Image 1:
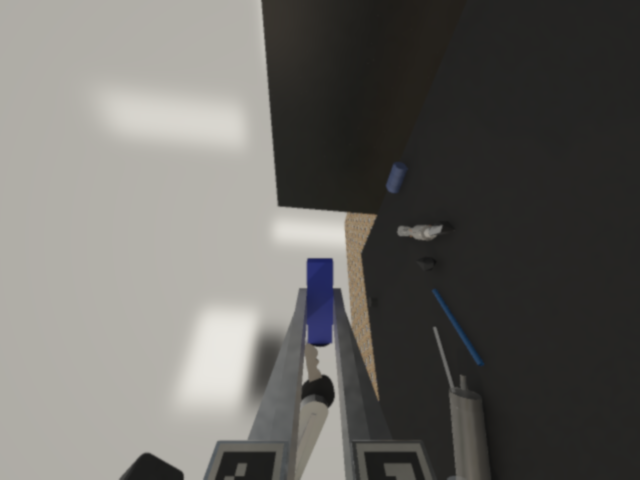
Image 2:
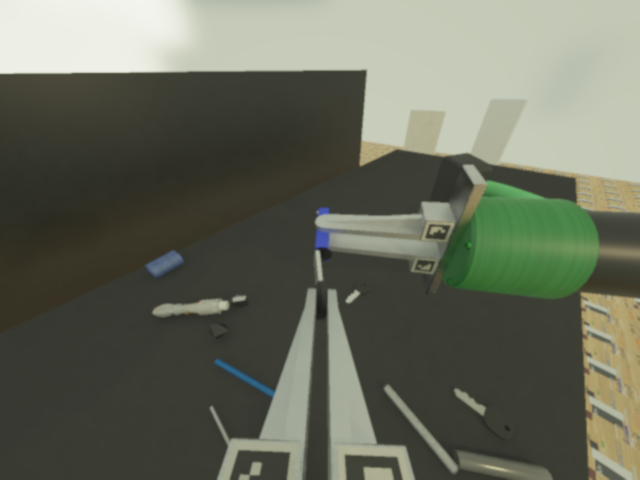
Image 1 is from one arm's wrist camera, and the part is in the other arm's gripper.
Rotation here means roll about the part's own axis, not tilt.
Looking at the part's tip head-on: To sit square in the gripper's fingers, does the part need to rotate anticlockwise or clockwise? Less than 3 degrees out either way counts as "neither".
clockwise

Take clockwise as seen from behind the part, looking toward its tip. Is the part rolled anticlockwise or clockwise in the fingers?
clockwise

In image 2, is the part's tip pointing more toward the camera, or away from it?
away
